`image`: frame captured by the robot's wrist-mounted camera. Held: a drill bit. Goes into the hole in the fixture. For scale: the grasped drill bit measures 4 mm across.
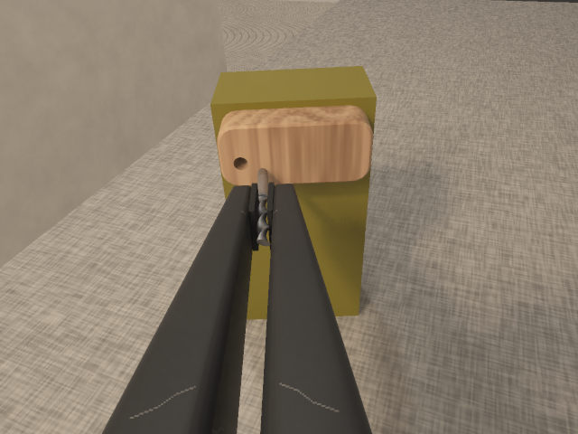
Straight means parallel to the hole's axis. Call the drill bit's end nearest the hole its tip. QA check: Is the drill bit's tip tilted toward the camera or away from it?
The tip is tilted 11° away from the camera.

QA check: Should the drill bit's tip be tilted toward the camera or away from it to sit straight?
The tip should be tilted 11° toward the camera.

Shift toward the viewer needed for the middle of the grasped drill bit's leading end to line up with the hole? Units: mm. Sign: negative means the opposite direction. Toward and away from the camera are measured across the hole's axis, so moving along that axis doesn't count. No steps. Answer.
+2.5

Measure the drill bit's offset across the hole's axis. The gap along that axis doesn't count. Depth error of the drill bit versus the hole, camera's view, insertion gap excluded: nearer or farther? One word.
farther

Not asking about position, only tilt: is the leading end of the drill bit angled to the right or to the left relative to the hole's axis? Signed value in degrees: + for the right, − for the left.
-1

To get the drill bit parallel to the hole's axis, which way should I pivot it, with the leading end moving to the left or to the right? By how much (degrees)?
Right, 1°

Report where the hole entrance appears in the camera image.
[240, 163]

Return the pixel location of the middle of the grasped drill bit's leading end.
[262, 172]

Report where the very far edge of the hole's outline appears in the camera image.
[240, 169]

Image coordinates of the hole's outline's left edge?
[233, 162]

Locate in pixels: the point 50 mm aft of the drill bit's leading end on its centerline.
[263, 235]

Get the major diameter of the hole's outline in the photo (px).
14 px

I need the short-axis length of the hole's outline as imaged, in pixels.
12 px

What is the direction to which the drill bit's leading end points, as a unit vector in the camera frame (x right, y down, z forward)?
[-0.06, -0.45, 0.89]

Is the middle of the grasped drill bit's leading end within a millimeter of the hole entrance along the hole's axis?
Yes

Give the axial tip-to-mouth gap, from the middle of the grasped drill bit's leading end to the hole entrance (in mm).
0.4 mm

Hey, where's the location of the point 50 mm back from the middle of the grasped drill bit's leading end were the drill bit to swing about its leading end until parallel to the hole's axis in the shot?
[256, 260]
